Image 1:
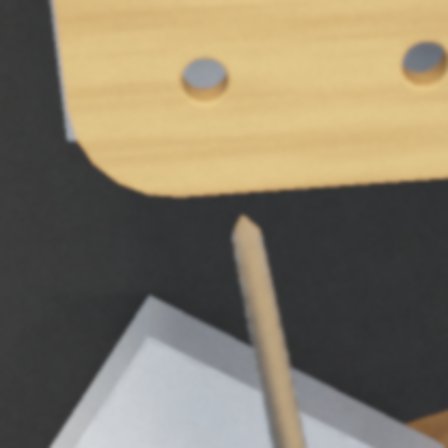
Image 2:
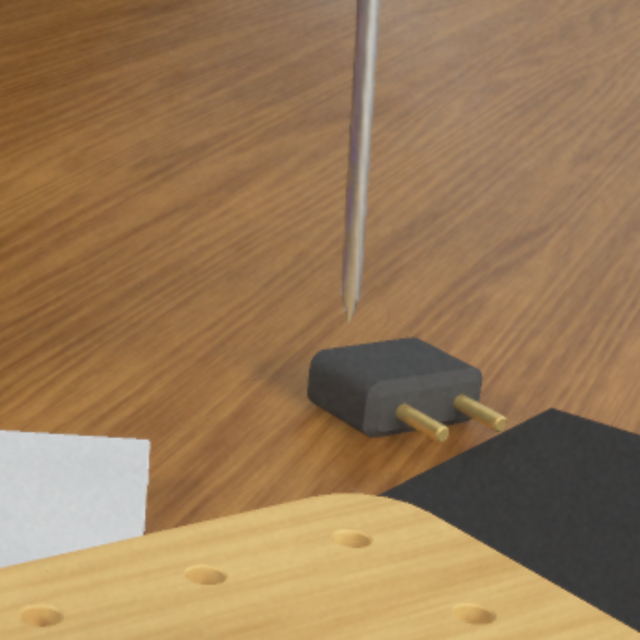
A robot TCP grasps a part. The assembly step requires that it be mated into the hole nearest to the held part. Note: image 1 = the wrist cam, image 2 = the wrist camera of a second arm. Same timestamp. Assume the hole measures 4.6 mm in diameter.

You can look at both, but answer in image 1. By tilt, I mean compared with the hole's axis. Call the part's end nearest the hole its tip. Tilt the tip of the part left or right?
Right
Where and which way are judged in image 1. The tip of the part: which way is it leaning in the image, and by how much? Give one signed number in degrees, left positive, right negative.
3°
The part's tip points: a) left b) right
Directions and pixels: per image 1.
a
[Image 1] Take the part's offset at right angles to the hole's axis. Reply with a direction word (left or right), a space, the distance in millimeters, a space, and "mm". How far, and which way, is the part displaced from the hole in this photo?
right 2.8 mm
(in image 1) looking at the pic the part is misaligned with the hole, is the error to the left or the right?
to the right
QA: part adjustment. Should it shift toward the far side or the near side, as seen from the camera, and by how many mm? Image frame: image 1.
Near side, 1.7 mm
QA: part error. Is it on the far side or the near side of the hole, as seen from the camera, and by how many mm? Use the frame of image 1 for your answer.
Far side, 1.7 mm
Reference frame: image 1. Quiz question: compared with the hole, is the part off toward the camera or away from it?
Away from it
